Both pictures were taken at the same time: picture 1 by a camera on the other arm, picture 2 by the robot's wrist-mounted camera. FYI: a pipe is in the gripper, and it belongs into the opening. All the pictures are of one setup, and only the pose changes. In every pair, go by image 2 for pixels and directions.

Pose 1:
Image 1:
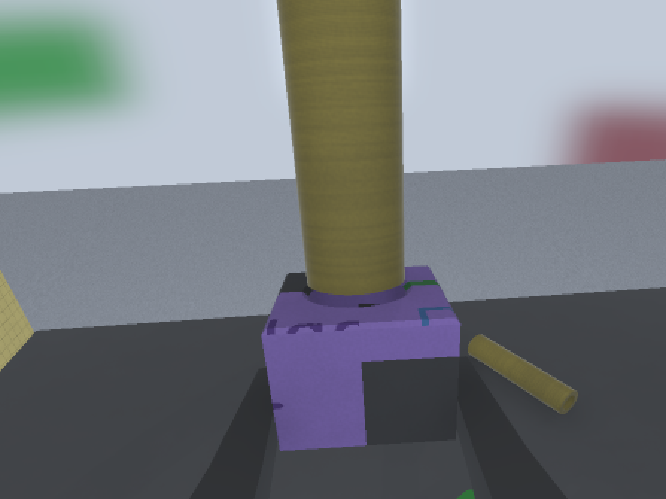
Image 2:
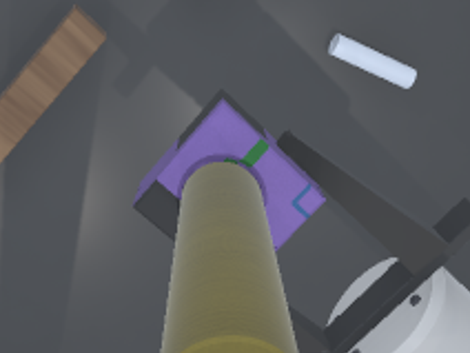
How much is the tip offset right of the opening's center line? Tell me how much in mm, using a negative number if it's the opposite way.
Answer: -0.1
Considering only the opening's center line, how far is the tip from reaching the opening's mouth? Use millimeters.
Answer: 2.8 mm

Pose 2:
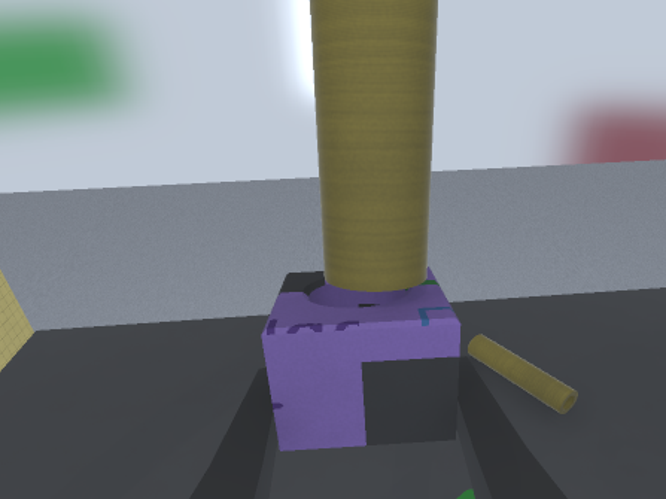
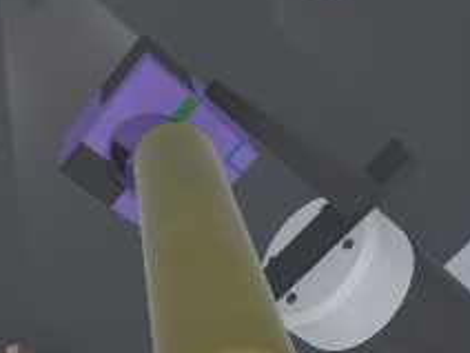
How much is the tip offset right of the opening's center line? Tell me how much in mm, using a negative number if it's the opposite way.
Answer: 7.6
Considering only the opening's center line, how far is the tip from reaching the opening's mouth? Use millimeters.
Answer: 5.1 mm
